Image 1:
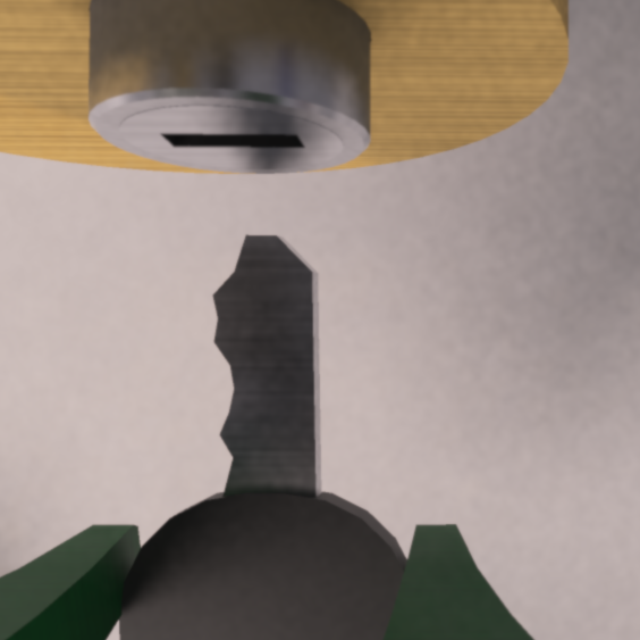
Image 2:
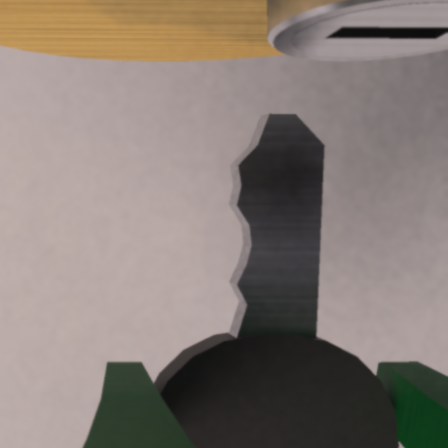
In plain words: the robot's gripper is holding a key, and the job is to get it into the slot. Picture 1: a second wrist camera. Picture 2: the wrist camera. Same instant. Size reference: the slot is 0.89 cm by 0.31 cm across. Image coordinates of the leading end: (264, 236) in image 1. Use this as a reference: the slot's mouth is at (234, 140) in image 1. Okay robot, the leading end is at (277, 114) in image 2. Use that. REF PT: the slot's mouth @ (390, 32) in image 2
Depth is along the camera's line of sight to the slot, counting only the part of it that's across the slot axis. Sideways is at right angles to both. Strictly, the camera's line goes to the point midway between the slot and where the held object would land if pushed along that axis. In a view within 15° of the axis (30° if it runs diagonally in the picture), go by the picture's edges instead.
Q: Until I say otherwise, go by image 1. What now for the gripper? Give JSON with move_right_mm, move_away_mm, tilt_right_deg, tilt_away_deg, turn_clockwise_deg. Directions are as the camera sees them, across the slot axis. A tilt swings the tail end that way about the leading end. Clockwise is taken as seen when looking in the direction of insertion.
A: {"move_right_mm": -2.3, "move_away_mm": -17.9, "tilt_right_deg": -2, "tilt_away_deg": -7, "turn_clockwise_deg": 1}
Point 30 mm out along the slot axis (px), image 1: (230, 591)
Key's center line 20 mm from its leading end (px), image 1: (269, 472)
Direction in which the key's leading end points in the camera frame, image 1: [0.00, -1.00, -0.10]
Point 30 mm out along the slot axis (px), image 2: (396, 419)
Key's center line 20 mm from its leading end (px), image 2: (270, 316)
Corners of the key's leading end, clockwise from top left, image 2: (260, 115), (269, 113), (295, 113), (285, 115)
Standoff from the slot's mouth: 2.8 mm
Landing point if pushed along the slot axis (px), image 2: (277, 85)
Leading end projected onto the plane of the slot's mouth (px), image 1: (264, 202)

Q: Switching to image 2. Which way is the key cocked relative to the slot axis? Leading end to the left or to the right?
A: Right

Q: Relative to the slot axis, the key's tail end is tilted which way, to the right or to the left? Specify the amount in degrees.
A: 3.1° left
